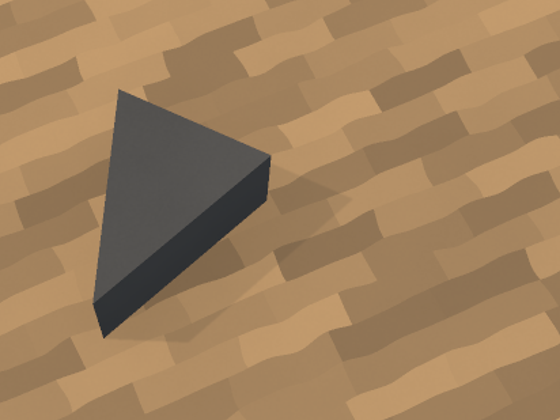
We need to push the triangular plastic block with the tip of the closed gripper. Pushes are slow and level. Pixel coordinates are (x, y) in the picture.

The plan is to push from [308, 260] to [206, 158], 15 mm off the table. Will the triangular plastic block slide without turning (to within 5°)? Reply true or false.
false
